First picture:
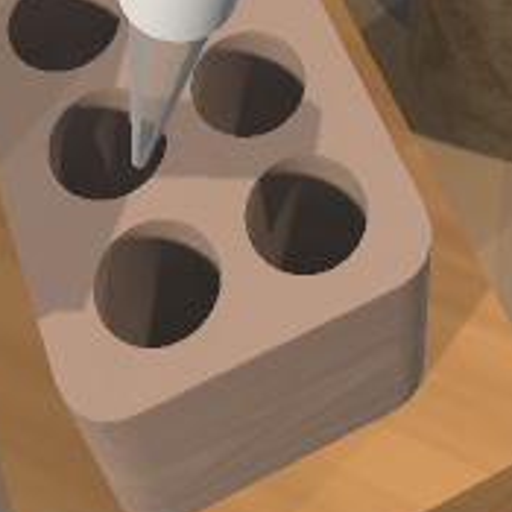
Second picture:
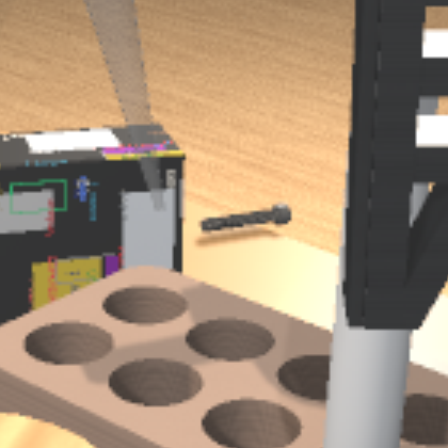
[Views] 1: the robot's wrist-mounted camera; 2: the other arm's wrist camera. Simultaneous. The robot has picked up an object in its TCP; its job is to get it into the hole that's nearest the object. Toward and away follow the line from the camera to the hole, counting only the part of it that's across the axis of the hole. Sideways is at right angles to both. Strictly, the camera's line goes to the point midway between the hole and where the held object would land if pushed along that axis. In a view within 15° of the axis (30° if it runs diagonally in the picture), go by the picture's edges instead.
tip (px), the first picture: [139, 160]
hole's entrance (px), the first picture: [157, 281]
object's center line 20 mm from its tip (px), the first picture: [153, 97]
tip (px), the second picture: [159, 208]
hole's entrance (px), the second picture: [145, 304]
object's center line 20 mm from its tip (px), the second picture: [135, 105]
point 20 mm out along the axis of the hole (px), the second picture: [146, 208]
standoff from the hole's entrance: 22.4 mm
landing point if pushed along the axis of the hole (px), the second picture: [158, 317]
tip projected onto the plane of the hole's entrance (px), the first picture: [162, 235]

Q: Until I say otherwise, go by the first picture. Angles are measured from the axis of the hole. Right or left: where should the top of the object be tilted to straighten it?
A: left

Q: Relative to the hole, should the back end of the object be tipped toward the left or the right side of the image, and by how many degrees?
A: Toward the left side, 9 degrees

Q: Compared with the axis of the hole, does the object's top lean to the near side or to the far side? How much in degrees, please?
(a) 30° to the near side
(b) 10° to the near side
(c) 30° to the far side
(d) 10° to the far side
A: b

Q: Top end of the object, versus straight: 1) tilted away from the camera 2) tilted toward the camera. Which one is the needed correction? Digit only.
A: 1

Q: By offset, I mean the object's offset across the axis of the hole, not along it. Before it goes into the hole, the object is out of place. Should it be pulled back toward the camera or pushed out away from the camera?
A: Pulled back

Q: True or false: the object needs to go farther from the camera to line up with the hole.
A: False

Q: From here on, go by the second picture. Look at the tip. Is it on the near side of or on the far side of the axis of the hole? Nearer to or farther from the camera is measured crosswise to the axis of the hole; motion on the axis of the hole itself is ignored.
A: near side

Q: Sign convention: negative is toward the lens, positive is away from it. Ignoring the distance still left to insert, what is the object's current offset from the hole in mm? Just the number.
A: -5.5
